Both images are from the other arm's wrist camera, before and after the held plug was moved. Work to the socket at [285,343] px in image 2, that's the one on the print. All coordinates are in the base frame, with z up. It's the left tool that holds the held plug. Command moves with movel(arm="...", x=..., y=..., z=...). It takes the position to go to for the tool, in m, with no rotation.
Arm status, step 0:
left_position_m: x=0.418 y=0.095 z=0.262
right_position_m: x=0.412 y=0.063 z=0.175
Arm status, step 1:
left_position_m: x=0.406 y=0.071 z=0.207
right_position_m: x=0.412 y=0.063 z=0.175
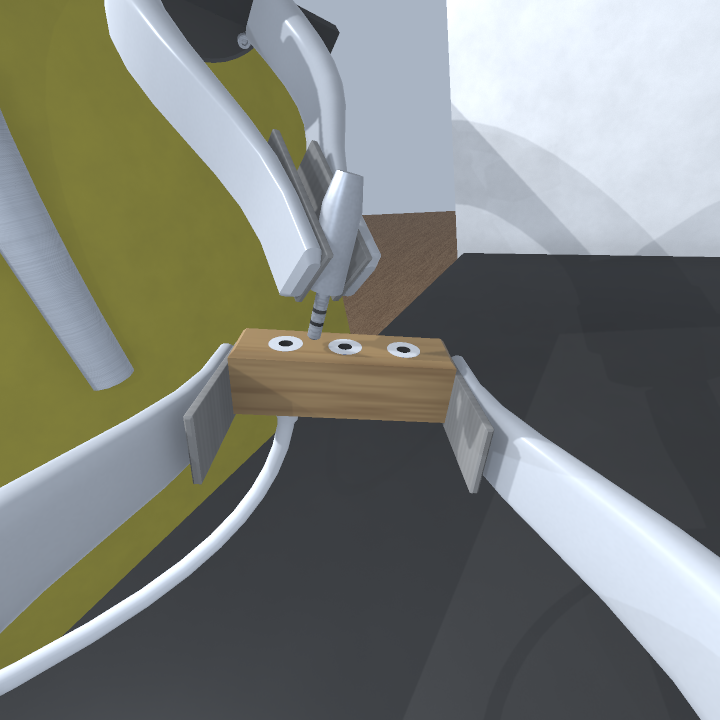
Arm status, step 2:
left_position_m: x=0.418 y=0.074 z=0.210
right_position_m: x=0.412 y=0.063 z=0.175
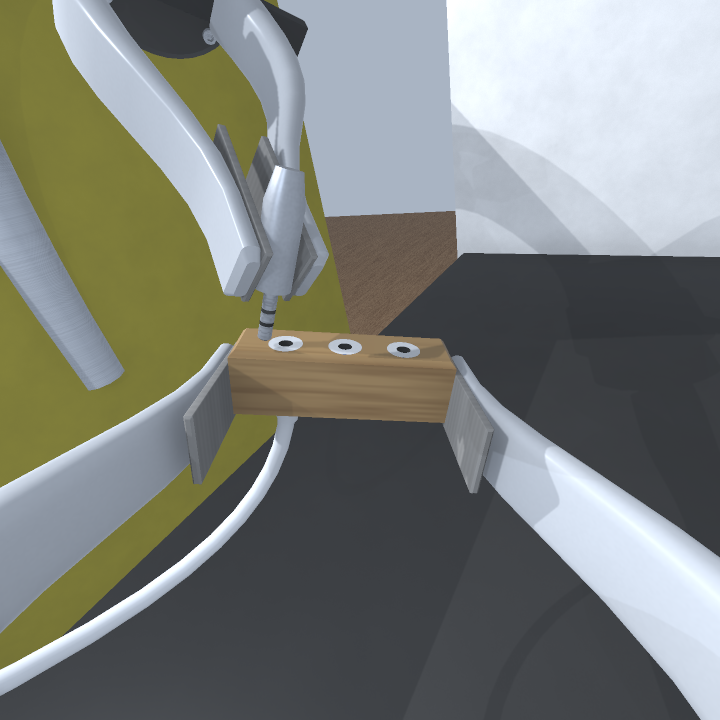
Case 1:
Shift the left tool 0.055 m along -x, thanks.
movel(arm="left", x=0.363, y=0.074, z=0.210)
